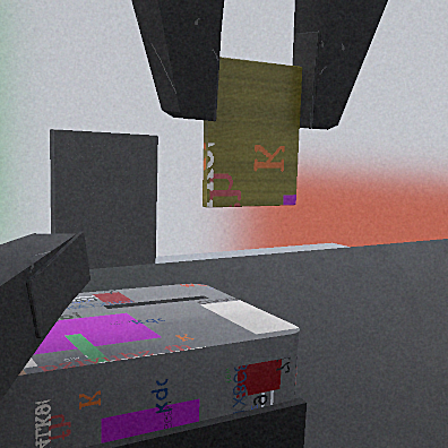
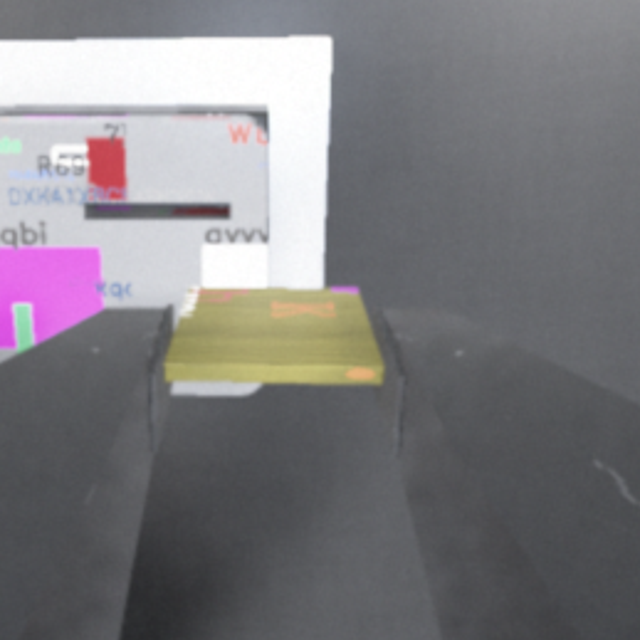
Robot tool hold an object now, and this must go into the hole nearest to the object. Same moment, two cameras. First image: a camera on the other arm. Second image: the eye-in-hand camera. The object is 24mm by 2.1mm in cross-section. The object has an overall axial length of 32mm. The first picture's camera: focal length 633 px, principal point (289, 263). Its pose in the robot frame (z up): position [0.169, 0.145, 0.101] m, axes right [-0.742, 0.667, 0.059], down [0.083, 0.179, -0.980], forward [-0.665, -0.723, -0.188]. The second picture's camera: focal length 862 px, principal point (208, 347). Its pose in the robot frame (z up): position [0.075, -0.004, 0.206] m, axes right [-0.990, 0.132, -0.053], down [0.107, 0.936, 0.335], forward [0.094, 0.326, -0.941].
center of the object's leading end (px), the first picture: (251, 205)
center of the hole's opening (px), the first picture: (158, 302)
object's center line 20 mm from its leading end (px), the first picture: (253, 117)
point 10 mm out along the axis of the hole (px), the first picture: (159, 259)
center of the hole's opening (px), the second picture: (157, 211)
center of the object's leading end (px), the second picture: (272, 293)
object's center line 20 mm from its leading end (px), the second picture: (272, 339)
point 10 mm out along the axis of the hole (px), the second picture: (150, 223)
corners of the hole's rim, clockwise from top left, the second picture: (83, 203), (231, 202), (231, 220), (84, 220)
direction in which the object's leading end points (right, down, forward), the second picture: [0.07, -0.34, 0.94]
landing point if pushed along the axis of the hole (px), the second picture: (270, 256)
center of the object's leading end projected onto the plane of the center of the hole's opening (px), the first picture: (246, 301)
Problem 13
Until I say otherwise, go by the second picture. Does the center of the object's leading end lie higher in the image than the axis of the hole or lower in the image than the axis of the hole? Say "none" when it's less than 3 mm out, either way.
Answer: lower
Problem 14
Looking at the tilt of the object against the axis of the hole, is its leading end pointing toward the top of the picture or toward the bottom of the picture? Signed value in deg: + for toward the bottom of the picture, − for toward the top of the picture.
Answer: 0
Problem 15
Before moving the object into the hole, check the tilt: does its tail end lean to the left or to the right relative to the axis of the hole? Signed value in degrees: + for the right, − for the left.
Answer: -1
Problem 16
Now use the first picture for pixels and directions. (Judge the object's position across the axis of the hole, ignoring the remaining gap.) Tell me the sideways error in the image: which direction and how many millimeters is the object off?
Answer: Right, 20.4 mm
